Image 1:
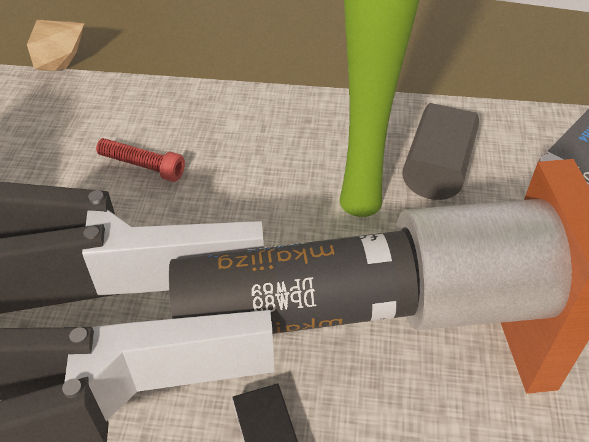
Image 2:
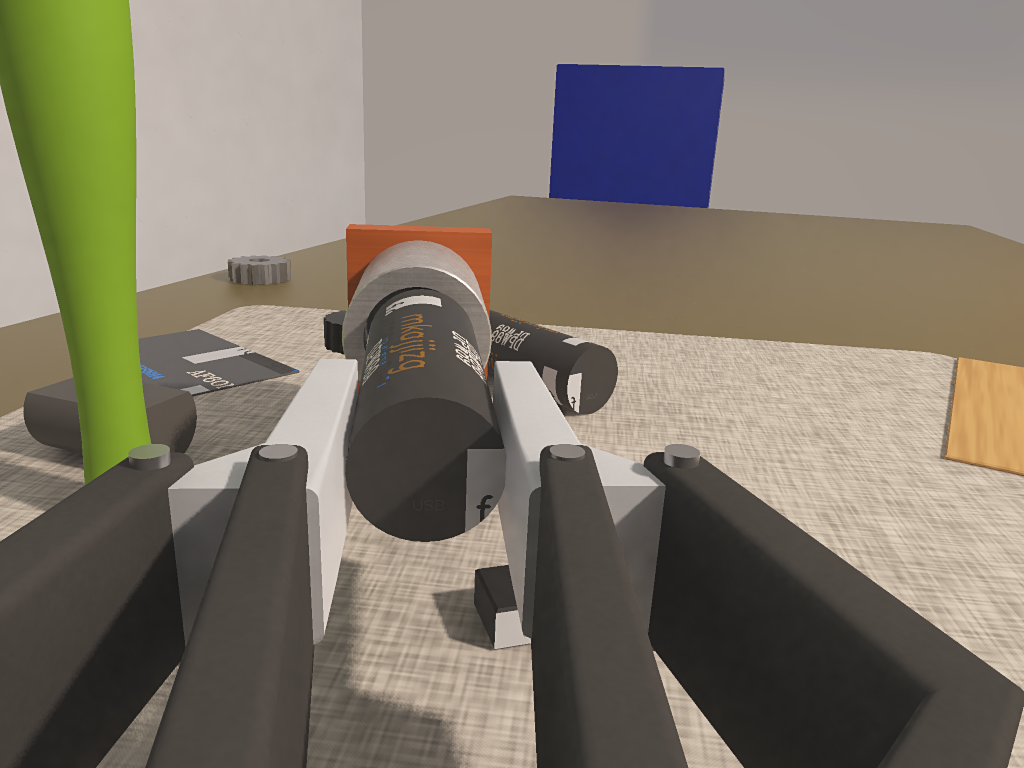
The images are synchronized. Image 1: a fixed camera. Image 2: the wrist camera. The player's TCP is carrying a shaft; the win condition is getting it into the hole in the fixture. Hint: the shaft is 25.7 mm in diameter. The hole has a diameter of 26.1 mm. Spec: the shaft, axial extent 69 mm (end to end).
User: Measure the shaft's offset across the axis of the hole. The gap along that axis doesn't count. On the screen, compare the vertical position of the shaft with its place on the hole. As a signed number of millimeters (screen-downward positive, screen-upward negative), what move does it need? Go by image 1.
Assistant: -0.9 mm
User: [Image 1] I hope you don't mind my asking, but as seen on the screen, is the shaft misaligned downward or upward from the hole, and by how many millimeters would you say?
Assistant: Downward, 0.9 mm
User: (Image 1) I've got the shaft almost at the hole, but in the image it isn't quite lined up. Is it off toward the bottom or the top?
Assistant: bottom
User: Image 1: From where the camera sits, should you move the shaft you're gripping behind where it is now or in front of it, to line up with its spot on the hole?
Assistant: Behind
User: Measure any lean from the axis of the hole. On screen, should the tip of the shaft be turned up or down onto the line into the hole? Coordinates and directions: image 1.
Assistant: down
